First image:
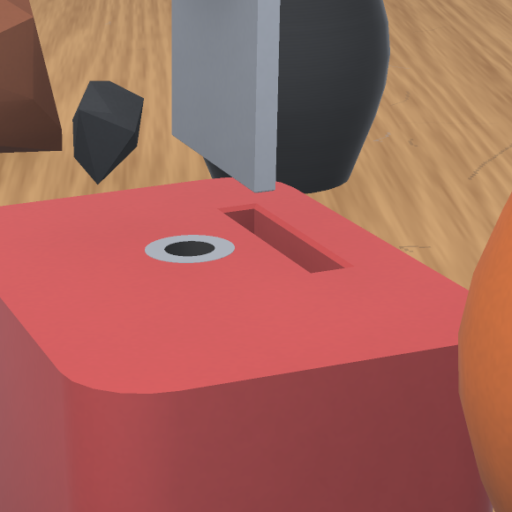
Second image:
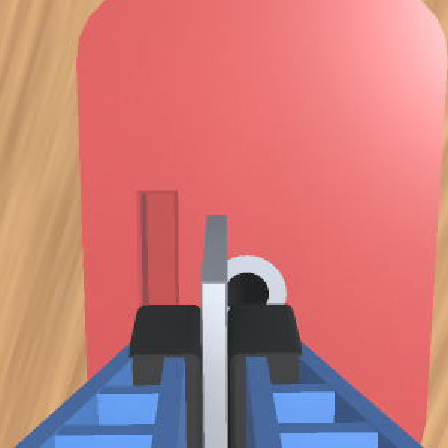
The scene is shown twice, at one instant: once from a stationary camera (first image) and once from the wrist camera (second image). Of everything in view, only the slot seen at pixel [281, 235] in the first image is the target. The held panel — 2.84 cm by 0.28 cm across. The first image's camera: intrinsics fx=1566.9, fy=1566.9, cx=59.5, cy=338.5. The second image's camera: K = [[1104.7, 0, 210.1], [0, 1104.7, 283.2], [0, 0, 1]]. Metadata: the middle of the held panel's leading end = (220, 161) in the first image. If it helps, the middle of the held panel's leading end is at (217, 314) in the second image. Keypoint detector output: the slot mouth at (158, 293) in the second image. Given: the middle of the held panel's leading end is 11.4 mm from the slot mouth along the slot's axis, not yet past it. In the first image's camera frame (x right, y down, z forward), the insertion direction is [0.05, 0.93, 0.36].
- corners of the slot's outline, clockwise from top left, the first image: (222, 209), (254, 204), (348, 265), (313, 271)
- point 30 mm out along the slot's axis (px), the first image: (281, 11)
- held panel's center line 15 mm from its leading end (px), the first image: (221, 47)
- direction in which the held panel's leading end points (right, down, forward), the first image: [0.03, 0.92, 0.39]
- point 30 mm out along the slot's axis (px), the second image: (147, 364)
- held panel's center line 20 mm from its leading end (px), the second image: (216, 359)
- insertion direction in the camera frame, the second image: [0.00, -0.28, 0.96]
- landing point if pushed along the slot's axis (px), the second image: (217, 290)
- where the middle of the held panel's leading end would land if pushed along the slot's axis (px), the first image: (221, 245)
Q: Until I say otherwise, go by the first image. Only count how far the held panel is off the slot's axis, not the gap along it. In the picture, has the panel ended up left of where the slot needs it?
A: Yes
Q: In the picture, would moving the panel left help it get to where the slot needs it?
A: No
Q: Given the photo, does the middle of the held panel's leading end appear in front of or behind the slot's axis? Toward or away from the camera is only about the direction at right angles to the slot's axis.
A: in front
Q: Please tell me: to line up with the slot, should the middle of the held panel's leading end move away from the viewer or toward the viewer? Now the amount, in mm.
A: 4 mm away
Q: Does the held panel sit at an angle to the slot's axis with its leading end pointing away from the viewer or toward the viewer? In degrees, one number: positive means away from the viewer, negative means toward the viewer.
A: +2
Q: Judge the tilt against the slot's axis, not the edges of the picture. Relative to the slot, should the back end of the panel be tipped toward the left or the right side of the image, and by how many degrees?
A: Toward the left side, 2 degrees
